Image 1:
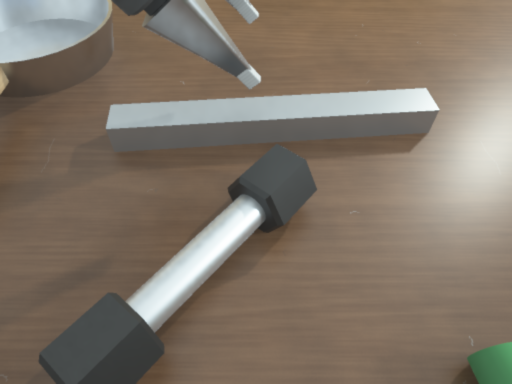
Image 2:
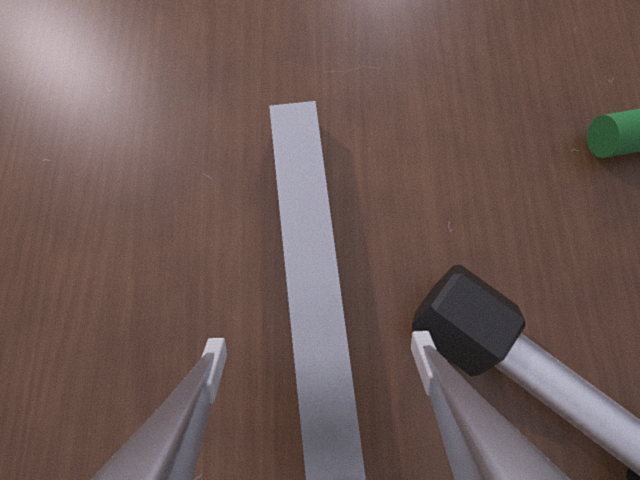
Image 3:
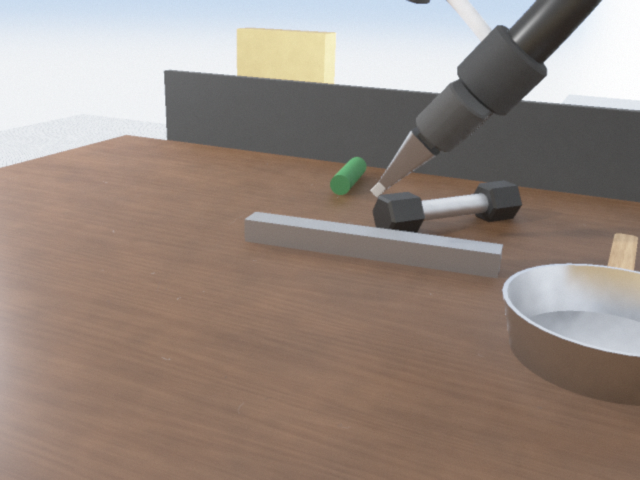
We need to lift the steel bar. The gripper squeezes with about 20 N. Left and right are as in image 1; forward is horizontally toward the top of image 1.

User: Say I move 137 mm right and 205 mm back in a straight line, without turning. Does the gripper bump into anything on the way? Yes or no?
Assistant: No
